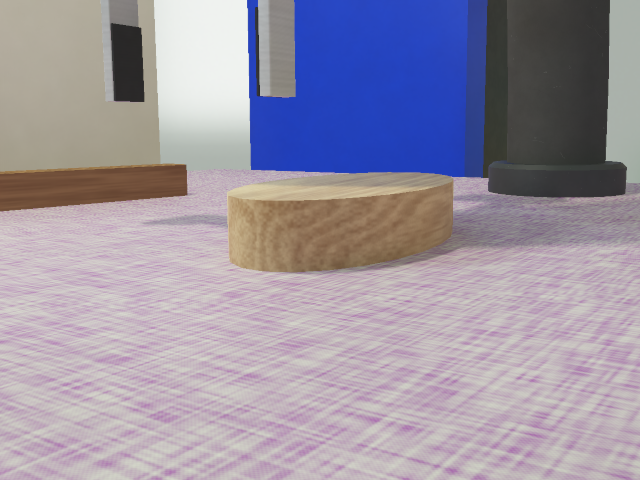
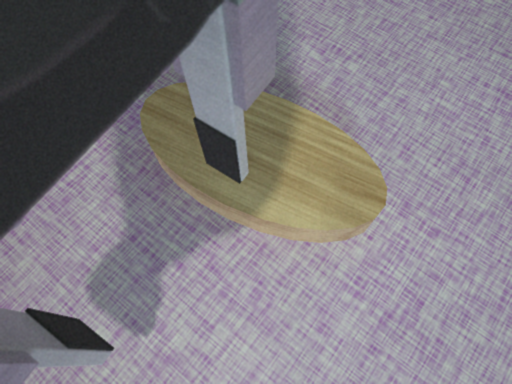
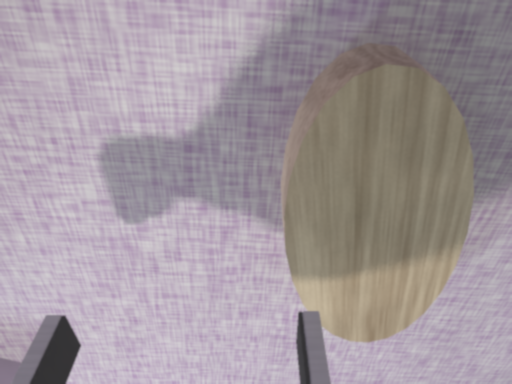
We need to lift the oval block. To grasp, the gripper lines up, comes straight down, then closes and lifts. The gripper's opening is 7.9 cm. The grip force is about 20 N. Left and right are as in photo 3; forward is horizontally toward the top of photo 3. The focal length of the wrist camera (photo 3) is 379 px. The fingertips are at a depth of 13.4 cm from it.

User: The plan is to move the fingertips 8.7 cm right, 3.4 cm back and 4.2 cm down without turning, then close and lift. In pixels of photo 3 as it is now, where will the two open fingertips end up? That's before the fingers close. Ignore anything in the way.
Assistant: [301, 293] and [460, 291]

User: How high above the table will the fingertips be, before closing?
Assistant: 1.5 cm

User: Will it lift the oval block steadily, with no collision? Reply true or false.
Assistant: false

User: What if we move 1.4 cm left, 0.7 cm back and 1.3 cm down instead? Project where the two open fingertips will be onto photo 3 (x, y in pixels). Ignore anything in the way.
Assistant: [57, 310] and [258, 307]

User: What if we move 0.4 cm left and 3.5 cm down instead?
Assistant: [94, 257] and [279, 254]

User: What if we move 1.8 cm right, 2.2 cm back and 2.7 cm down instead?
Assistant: [150, 305] and [327, 302]
